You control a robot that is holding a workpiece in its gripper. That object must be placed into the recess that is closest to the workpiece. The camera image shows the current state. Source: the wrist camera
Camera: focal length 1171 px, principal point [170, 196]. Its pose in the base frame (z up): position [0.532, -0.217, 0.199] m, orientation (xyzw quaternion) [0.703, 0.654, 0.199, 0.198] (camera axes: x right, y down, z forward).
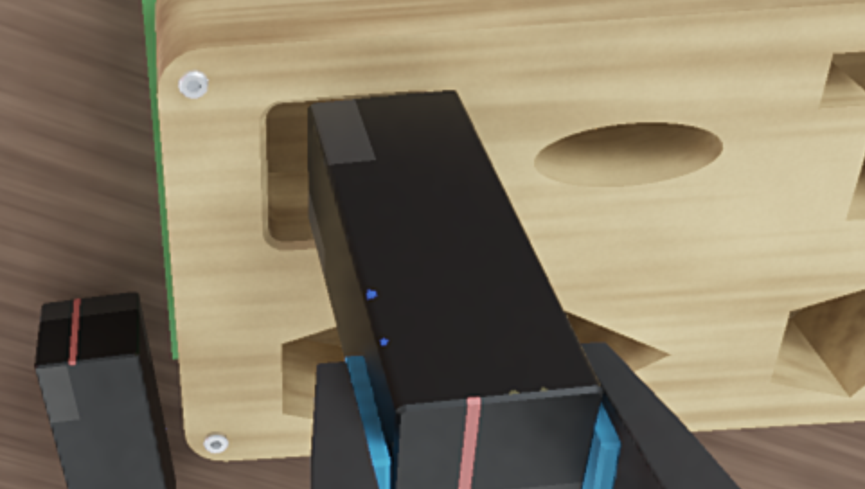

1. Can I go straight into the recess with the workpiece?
No. Tilt the workpiece's tail end 5.1° closer to the camera, pivoting on its tip. Shift the workpiece 5.2 mm left and 3.2 mm farther from the camera. Then guide it straight in.

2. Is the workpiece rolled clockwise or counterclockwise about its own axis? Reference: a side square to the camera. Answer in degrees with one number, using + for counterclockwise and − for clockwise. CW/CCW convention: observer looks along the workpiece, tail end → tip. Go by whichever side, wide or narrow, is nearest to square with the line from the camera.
-17.5

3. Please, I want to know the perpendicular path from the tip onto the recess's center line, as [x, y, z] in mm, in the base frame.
[4.5, -4.2, 0.0]

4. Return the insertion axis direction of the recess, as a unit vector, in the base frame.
[0.00, 0.00, -1.00]

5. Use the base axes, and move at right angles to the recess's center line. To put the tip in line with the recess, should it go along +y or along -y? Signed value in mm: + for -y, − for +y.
4.2

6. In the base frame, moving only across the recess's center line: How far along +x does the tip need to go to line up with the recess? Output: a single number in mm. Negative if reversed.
4.5
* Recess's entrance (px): [349, 174]
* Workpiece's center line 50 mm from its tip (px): [466, 396]
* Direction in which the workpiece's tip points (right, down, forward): [-0.06, -0.60, 0.80]
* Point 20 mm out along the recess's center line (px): [370, 247]
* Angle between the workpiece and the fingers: 5.2°
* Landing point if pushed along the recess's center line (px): [377, 147]
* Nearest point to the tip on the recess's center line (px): [352, 182]
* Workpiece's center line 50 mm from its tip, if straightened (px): [453, 372]
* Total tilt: 5.2°
